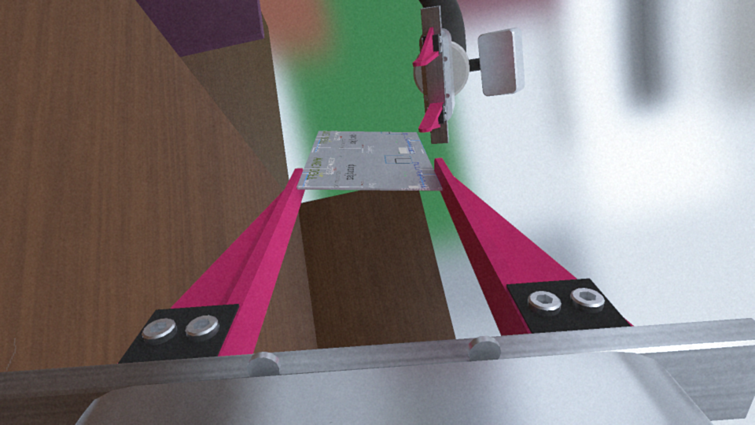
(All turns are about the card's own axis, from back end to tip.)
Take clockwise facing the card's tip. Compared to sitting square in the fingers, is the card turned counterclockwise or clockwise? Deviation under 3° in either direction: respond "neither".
counterclockwise
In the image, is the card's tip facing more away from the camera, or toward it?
away
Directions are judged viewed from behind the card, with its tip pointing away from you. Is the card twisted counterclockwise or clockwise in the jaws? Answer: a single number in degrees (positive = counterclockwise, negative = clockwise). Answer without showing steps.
-5
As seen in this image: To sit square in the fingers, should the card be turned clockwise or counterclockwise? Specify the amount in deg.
counterclockwise, 5°
